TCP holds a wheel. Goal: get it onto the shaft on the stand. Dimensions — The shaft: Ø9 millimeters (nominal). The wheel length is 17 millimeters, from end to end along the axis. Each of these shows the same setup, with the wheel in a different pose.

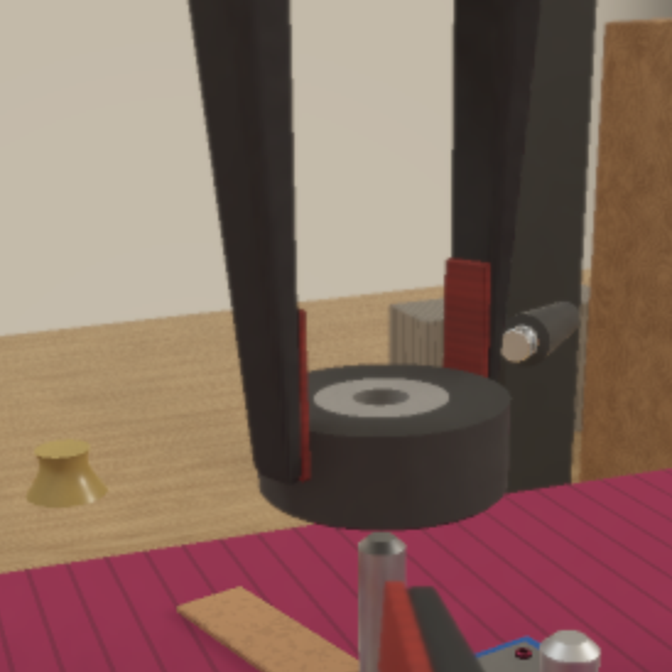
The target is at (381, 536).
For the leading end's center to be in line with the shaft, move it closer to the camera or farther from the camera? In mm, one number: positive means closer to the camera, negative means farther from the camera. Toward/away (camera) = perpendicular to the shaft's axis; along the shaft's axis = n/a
0
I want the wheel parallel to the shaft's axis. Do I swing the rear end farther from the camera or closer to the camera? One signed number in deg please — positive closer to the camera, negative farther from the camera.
0
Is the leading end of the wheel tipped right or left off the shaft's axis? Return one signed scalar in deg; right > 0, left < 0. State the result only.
0
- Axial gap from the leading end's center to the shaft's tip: 10 mm

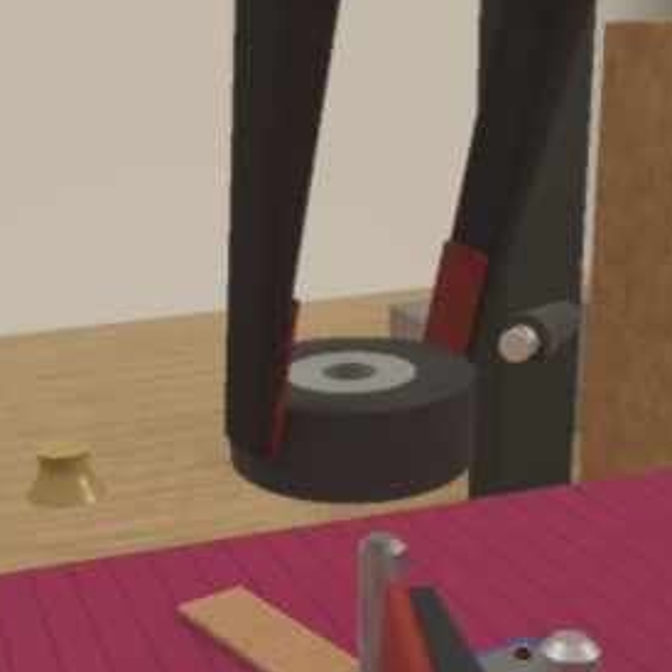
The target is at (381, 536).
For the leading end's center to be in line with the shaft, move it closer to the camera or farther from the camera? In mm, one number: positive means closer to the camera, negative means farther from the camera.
6
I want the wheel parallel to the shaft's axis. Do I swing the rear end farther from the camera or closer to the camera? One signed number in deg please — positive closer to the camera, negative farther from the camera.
-2
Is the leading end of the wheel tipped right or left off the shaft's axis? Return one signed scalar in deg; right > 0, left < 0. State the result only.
0
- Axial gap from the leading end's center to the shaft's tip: 14 mm

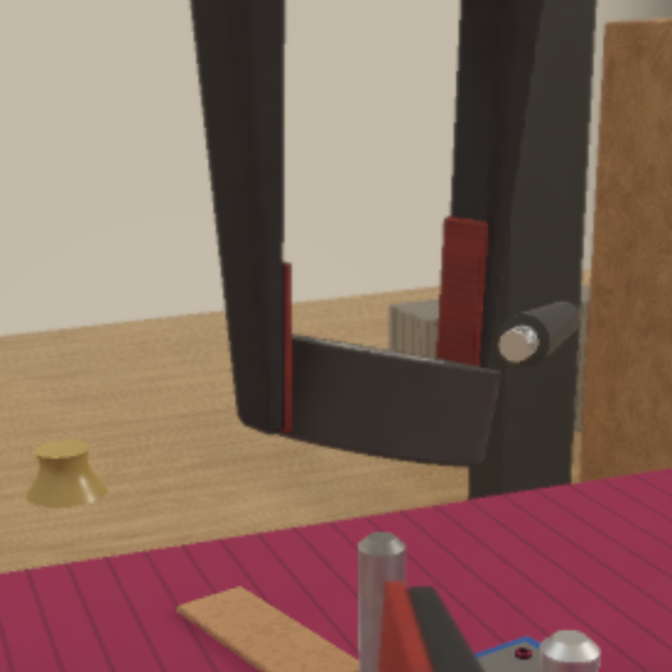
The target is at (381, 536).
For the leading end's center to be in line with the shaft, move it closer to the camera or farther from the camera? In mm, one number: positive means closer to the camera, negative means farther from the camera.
4
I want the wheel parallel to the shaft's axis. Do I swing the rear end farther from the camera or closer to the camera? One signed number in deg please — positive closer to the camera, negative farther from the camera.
13
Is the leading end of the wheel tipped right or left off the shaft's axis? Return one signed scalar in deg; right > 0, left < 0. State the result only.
-11
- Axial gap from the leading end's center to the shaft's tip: 18 mm

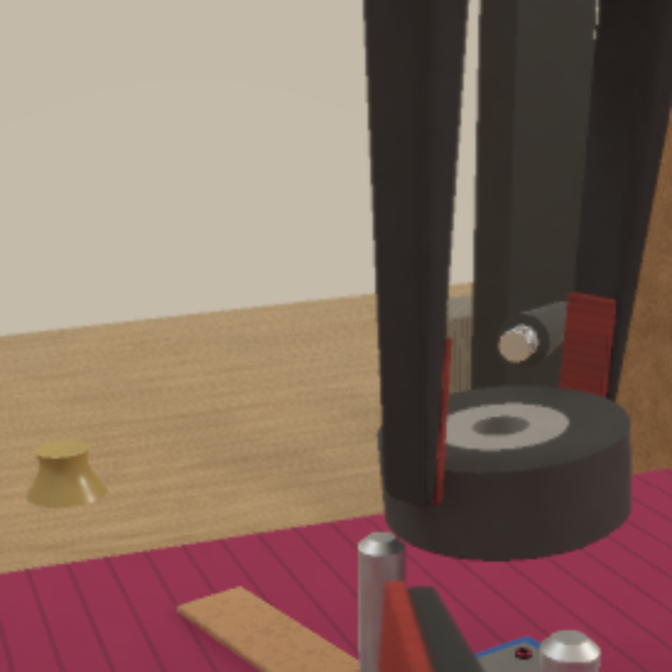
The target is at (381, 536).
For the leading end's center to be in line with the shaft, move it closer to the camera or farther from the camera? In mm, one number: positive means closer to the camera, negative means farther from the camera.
8
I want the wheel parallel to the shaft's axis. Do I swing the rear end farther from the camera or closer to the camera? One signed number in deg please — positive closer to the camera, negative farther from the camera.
-2
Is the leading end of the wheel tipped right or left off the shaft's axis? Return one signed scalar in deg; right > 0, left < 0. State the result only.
5
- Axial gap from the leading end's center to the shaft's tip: 3 mm

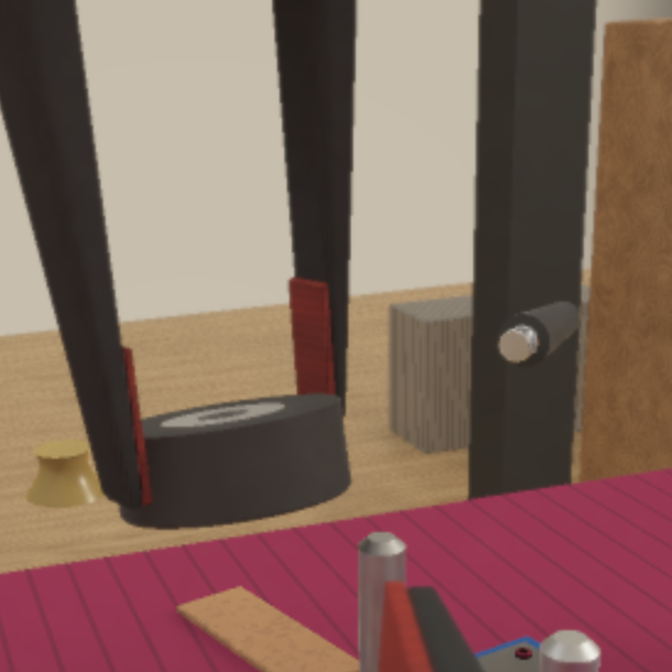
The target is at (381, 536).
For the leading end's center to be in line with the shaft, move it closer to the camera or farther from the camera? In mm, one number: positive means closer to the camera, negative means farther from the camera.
8
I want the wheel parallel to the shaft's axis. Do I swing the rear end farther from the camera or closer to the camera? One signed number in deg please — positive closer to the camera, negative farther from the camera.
10
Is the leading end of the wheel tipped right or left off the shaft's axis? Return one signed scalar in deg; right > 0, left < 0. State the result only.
7
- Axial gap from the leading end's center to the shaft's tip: 5 mm

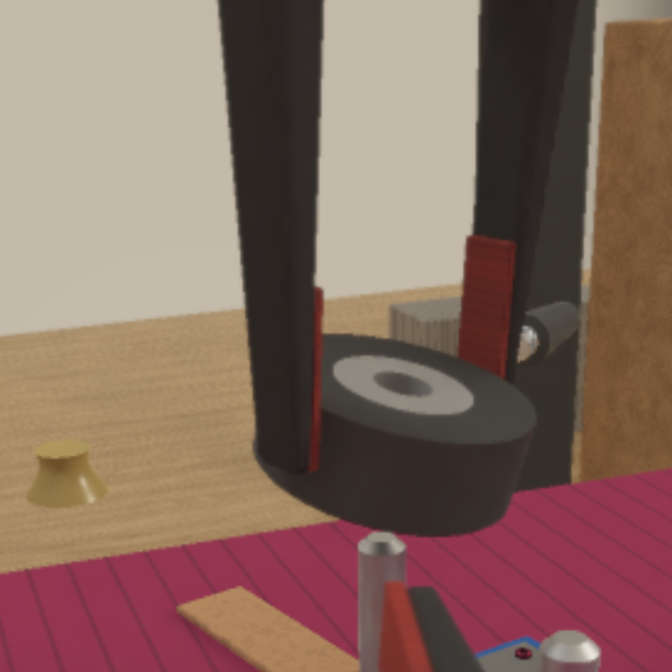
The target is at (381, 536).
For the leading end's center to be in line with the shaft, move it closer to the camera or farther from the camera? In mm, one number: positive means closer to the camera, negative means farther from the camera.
-12
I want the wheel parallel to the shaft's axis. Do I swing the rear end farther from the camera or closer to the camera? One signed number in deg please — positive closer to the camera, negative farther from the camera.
-4
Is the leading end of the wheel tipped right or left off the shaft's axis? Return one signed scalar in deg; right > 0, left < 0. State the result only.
-14
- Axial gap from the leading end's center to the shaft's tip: 17 mm

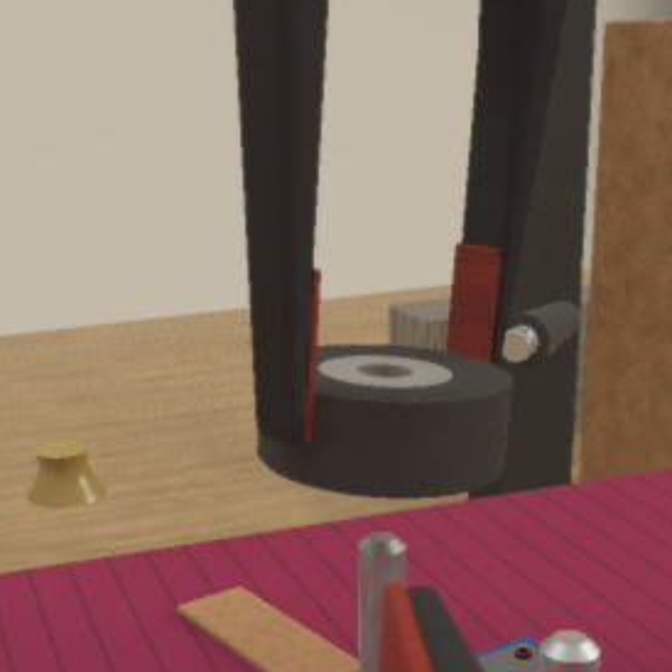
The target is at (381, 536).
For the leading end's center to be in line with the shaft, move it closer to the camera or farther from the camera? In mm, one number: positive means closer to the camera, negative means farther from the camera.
3
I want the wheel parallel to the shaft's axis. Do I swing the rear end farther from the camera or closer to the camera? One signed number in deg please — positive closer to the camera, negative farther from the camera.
2
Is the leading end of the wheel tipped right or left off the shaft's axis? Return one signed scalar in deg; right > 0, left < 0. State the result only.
-4
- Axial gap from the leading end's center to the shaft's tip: 14 mm

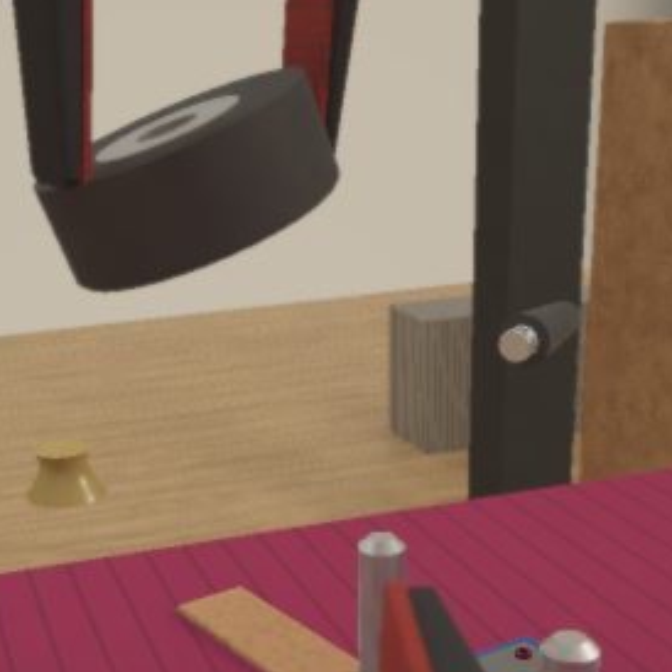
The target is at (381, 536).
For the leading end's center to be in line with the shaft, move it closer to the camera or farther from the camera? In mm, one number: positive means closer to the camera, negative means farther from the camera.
-17
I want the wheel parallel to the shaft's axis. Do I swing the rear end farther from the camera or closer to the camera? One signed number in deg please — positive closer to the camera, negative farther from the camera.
-6
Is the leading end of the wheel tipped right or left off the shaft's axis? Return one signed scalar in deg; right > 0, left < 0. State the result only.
19
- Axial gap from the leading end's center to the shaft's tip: 62 mm
